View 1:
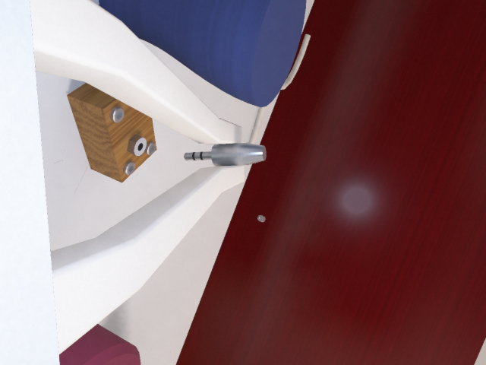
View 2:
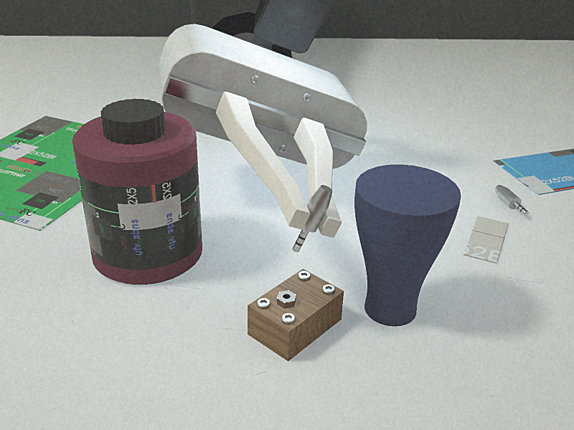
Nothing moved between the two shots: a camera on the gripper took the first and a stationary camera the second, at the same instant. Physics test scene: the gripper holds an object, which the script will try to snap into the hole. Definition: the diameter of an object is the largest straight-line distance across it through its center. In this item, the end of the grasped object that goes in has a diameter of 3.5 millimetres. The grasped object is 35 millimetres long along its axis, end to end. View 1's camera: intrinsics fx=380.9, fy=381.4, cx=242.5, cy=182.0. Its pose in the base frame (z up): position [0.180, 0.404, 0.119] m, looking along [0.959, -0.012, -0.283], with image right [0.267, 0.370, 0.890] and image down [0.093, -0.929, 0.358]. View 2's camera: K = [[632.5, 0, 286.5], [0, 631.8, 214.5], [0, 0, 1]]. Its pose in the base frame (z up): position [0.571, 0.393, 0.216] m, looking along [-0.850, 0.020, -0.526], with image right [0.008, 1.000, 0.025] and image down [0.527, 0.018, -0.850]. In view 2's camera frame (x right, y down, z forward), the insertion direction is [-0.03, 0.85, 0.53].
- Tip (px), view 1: [185, 156]
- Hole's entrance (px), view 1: [140, 146]
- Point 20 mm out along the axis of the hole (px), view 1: [177, 162]
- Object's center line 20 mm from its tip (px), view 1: [229, 154]
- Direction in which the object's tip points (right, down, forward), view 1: [-0.95, 0.02, 0.32]
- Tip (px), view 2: [295, 250]
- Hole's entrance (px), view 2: [286, 296]
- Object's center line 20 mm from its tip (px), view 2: [312, 215]
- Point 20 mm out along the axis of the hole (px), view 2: [287, 262]
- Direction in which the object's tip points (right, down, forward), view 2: [-0.39, 0.81, 0.43]
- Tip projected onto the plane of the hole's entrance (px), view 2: [293, 291]
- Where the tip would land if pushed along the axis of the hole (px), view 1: [138, 138]
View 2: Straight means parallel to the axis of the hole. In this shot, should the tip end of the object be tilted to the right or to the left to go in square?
It should be tilted to the right.
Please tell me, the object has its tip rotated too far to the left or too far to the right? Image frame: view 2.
Too far to the left.
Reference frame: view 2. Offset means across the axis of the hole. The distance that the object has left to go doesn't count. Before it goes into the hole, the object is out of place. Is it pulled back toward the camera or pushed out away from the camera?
Pushed out
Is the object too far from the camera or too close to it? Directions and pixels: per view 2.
Too far from the camera, by 3.9 mm.
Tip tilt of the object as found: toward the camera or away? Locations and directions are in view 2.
As found, the tip is tilted 4.5° toward the camera.
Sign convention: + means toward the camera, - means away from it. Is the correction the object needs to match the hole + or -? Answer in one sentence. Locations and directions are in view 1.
The correction is -.
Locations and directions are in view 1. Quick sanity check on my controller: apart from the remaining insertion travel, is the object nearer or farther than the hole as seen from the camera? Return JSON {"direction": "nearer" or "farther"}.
{"direction": "nearer"}
